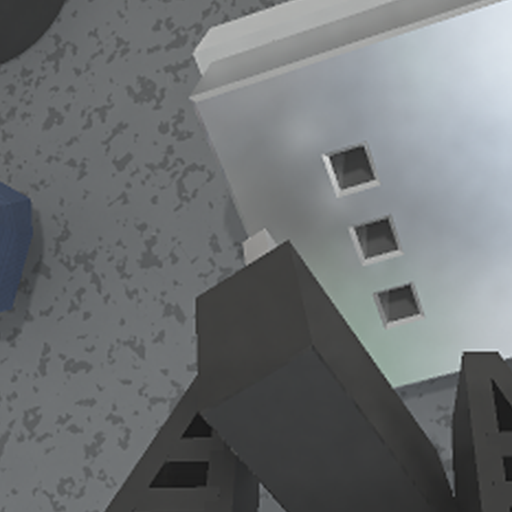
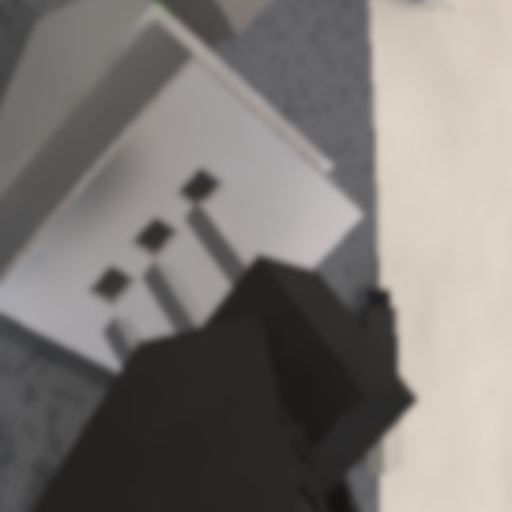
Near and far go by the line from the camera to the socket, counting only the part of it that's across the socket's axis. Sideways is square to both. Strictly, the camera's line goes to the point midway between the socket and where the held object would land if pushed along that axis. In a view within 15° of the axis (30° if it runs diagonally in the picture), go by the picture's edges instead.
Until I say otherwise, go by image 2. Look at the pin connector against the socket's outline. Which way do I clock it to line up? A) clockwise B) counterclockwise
A
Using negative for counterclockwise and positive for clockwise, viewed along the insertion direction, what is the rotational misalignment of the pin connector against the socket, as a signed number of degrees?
-12°
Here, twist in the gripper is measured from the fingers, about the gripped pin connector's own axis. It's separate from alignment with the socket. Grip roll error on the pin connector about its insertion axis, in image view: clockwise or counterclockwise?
counterclockwise
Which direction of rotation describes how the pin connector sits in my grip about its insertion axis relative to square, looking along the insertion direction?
Counterclockwise
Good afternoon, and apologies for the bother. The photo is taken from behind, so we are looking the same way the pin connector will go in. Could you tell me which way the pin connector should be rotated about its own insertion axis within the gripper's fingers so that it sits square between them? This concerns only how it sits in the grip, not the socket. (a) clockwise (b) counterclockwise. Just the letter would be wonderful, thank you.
a
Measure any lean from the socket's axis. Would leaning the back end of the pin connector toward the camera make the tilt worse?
No
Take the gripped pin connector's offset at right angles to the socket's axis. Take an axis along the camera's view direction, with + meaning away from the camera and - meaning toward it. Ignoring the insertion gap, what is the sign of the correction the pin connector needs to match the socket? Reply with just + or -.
+
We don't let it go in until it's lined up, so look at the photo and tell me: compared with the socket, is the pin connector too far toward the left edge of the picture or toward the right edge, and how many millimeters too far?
Toward the left edge, 2.8 mm
